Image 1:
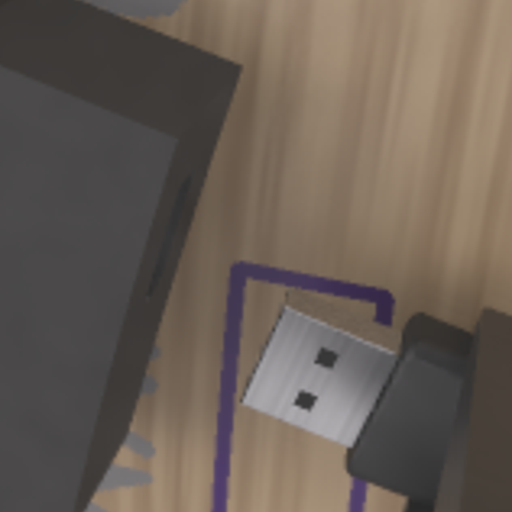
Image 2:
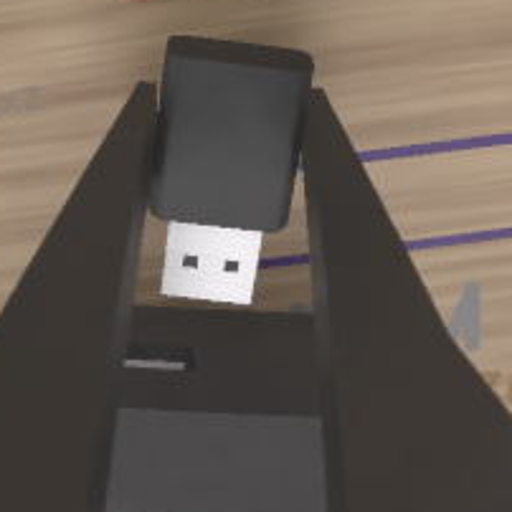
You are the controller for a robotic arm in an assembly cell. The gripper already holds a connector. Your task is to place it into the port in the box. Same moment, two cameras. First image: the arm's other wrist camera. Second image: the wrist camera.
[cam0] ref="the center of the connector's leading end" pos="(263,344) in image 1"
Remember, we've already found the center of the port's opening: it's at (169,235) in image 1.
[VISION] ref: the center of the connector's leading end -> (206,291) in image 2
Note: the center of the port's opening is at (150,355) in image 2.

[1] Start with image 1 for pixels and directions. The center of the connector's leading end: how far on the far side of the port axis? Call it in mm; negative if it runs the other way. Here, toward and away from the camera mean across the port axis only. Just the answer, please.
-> 3.9
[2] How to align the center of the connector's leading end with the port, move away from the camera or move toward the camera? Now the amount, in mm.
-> toward, 3.9 mm
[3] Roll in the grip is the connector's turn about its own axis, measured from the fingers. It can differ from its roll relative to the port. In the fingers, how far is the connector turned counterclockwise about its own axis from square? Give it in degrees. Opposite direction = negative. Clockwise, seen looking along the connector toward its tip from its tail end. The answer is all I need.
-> 0
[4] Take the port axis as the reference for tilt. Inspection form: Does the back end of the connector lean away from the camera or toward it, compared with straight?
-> The back end leans 7° away from the camera.
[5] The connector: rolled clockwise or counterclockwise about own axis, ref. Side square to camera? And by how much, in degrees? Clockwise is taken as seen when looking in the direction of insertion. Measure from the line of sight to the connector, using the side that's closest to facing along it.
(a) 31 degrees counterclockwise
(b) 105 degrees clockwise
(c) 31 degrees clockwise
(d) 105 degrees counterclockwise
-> a
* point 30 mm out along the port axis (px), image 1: (468,352)
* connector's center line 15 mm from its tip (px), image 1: (406,403)
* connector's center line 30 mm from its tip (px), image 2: (236,81)
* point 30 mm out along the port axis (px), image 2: (150,172)
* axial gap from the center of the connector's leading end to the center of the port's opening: 11.7 mm
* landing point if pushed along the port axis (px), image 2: (203,357)
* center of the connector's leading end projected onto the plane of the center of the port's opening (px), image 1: (150,299)
